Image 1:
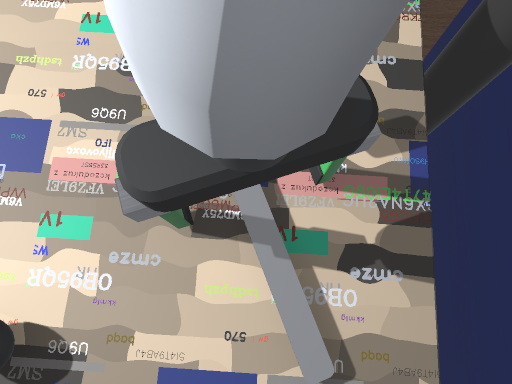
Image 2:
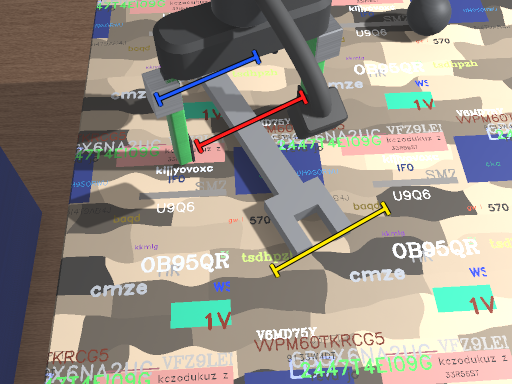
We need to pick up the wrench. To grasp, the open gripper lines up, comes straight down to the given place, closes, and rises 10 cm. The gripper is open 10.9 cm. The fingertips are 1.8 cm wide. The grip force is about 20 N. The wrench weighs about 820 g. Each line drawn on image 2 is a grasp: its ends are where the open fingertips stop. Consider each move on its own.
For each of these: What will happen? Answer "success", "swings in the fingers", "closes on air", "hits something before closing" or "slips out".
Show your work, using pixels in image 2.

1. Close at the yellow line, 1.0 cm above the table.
Open fingertips: (274, 270) and (385, 208)
Way in: clear.
The fingers overlap it by 0.4 cm from their tips.
Width at the pads: 5.1 cm
Once gripped, the pads press on it head-on.
Weight: about 820 g
Center of mass: (250, 132), 12.5 cm horizontally from the middle of where it's gripped
That's more twist than the pads can resist.
Answer: swings in the fingers

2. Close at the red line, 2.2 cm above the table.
Open fingertips: (198, 146) and (303, 97)
Way in: clear.
Between the pads: nothing. They close 0.8 cm short of it.
Answer: closes on air
